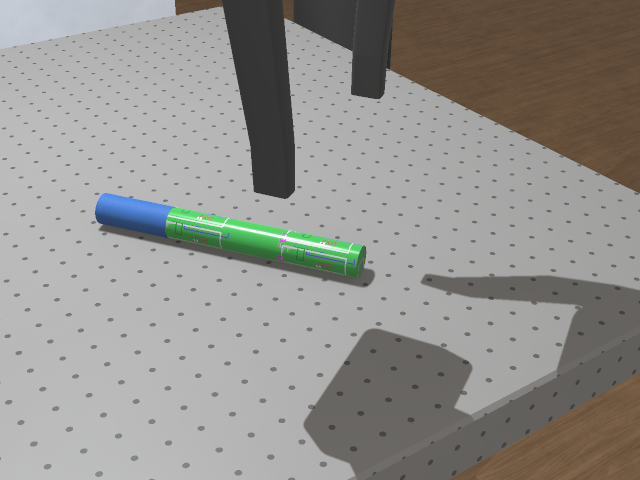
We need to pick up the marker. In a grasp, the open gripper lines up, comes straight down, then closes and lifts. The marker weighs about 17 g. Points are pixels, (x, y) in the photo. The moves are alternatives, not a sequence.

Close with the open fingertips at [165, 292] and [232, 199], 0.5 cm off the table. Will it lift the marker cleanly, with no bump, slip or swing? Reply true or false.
true

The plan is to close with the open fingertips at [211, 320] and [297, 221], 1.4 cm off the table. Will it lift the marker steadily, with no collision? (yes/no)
no

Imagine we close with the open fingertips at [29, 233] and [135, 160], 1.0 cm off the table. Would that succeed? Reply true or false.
false
